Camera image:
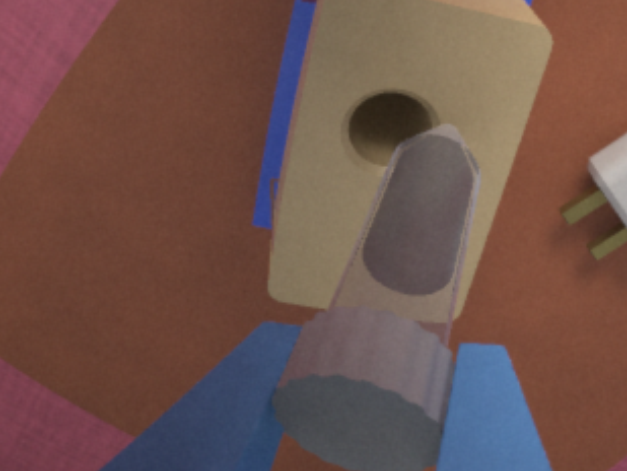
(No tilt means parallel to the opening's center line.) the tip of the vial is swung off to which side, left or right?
right
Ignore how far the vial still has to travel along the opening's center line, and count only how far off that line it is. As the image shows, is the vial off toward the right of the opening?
Yes
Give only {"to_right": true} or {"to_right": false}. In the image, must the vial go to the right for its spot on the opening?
{"to_right": false}
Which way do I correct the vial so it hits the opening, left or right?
left
